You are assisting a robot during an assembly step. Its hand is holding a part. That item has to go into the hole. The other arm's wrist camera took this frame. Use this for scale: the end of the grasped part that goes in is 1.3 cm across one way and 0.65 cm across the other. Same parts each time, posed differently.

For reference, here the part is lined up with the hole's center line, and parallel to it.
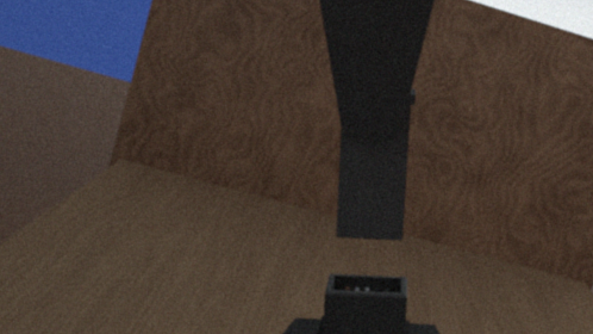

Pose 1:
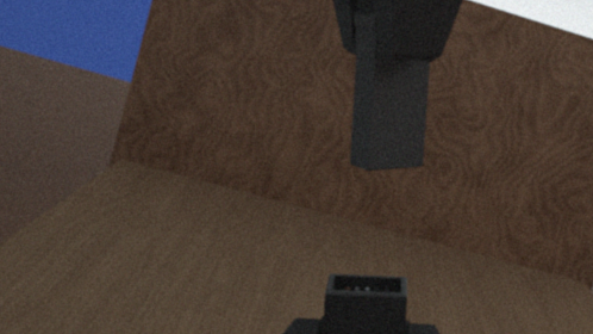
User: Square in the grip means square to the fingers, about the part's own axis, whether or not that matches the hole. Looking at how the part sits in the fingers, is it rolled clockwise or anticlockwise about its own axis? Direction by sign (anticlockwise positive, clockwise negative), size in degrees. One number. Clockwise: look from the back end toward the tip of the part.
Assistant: 8
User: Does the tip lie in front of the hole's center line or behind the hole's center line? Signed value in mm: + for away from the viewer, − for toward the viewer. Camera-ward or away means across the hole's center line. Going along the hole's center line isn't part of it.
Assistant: 0
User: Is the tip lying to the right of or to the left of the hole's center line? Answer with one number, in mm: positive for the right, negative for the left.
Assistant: 3
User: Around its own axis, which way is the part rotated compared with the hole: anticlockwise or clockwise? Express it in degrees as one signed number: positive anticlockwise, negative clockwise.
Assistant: 36
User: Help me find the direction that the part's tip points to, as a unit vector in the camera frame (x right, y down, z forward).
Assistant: [-0.07, 0.99, 0.09]

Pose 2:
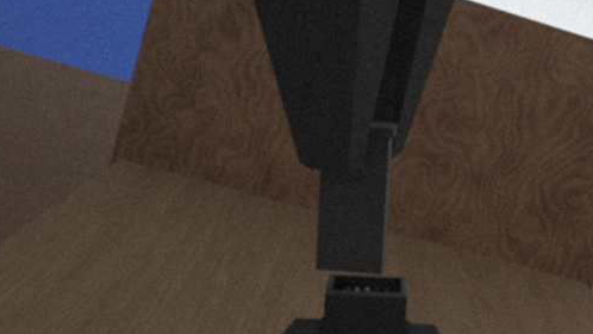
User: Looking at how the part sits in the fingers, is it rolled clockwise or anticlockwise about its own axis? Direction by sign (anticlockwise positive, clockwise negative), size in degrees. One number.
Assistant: 21
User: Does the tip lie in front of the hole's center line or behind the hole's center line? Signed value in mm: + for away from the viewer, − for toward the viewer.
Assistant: 0
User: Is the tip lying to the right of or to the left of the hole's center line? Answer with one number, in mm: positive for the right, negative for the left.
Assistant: -3
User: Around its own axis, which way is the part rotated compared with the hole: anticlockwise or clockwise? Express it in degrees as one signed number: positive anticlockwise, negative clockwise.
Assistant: -5
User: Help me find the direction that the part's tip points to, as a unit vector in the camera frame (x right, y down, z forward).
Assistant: [-0.07, 0.99, 0.13]

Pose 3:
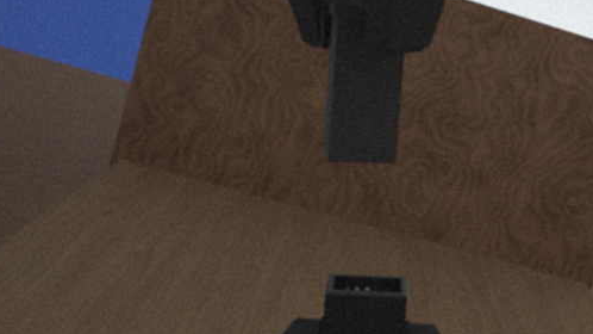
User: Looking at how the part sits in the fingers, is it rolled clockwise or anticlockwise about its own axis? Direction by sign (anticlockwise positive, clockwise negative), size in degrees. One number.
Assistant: -32
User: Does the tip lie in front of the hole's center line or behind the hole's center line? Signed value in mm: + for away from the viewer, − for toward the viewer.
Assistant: -3
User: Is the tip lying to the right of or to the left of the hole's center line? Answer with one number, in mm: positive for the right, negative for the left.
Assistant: -3
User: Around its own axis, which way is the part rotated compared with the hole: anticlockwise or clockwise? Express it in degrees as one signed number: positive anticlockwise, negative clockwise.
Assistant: 14
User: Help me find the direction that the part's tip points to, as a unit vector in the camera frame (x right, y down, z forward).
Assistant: [-0.08, 0.99, 0.12]

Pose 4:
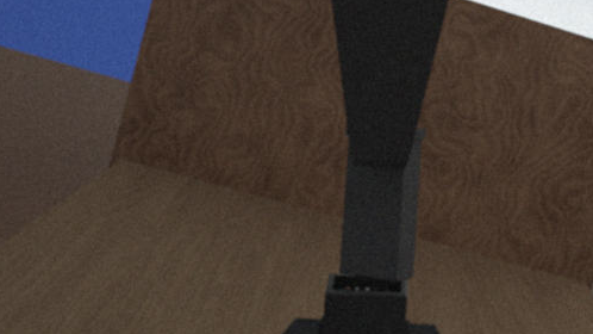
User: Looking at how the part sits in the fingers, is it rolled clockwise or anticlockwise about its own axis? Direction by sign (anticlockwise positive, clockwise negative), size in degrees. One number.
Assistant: -30
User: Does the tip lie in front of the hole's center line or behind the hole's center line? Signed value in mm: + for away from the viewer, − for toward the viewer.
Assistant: -5
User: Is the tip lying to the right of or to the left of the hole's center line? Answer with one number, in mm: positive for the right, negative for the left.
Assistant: 2
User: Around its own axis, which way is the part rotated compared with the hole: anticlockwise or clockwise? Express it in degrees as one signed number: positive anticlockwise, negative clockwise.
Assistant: -30
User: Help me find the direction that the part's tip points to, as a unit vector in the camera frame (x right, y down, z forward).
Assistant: [-0.06, 0.99, -0.09]

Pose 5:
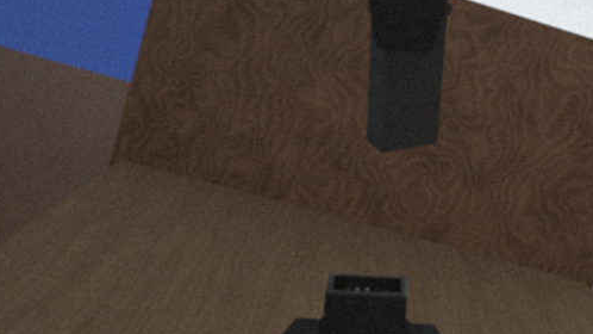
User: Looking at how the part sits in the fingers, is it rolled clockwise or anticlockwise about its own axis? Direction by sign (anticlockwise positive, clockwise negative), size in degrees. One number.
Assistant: 29
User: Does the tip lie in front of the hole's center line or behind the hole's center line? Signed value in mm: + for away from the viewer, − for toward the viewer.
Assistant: 6
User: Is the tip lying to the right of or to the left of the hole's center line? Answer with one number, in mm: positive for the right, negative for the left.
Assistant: 5
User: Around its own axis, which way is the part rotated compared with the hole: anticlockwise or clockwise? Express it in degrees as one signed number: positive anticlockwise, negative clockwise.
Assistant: 29
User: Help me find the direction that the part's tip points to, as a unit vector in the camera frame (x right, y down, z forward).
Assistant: [-0.07, 0.93, 0.36]

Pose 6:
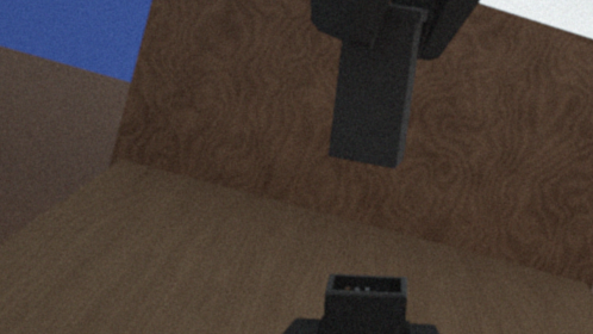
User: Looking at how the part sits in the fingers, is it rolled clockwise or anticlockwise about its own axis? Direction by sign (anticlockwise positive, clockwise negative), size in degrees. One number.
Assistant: 31
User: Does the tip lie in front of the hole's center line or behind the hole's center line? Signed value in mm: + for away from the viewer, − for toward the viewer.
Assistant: -5
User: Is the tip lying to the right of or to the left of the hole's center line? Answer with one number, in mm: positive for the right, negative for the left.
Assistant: -2
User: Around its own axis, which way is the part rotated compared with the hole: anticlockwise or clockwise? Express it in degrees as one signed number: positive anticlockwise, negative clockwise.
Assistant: -12
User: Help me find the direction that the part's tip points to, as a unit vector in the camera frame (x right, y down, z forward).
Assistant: [-0.14, 0.97, 0.20]

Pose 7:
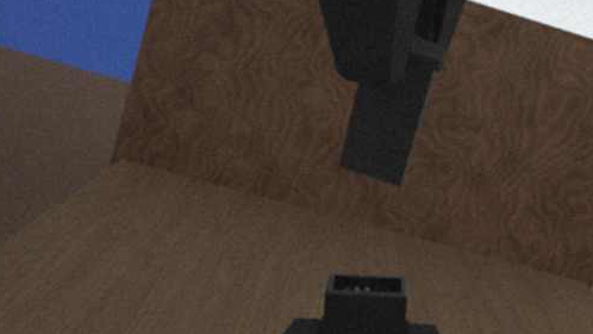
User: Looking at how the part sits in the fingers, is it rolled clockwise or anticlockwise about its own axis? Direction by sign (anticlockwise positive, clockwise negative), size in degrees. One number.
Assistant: 18
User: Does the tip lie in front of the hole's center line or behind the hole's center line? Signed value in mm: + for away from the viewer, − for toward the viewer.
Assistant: 5
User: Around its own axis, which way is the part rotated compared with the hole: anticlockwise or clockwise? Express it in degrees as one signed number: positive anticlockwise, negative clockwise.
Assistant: -10
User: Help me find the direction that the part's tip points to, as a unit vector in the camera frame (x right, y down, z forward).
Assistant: [-0.25, 0.85, 0.47]
